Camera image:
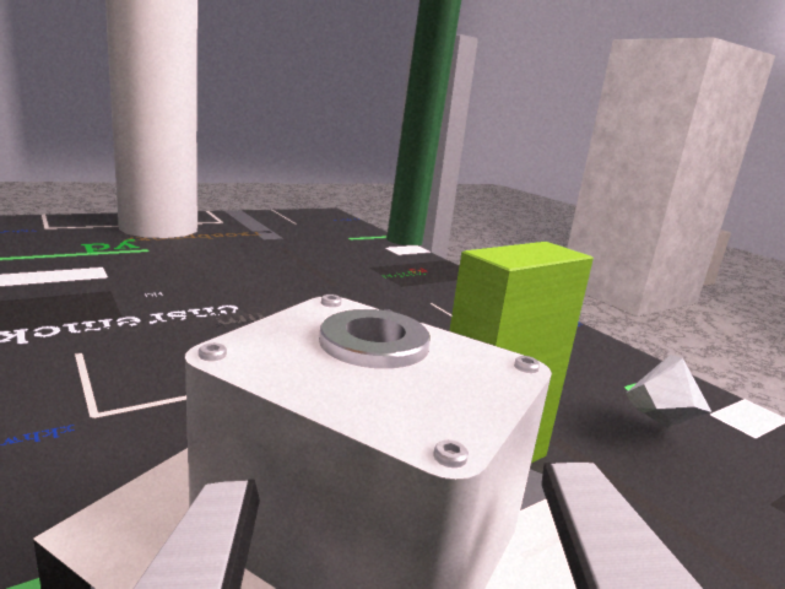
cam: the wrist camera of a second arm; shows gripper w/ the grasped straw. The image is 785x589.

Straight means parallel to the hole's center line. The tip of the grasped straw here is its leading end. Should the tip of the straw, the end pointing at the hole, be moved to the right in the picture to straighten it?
Yes
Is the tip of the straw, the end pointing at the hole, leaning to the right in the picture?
No
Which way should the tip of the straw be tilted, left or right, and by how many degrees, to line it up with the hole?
Right, 2 degrees
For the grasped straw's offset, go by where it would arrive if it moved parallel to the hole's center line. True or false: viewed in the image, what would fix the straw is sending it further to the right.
False
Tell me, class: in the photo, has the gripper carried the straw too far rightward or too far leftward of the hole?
It has carried it too far rightward.
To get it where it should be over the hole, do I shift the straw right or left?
left
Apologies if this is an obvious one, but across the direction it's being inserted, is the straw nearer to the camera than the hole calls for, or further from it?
further
